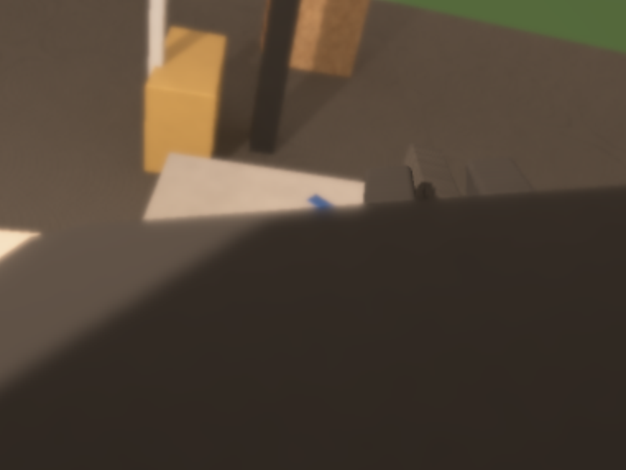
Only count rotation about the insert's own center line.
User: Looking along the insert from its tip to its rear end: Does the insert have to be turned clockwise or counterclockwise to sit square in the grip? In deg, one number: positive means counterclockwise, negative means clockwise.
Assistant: -20

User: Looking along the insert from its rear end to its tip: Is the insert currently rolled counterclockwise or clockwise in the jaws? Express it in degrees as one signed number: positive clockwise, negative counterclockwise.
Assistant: +20
